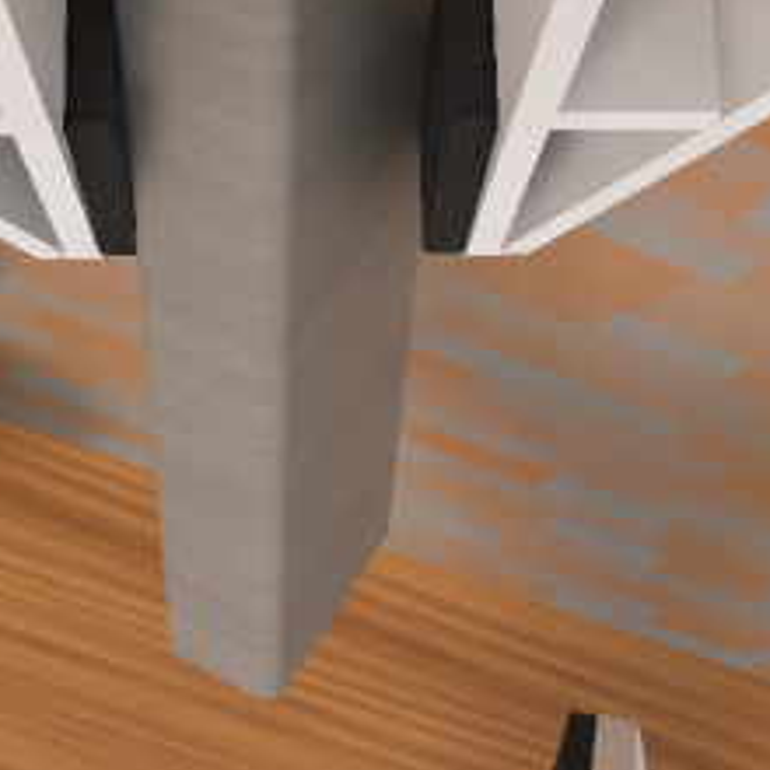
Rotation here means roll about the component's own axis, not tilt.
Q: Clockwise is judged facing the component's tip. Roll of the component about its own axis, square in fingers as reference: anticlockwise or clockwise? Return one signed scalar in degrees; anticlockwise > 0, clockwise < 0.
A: 31
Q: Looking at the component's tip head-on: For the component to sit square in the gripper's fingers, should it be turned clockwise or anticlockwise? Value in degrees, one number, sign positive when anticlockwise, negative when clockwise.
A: -31
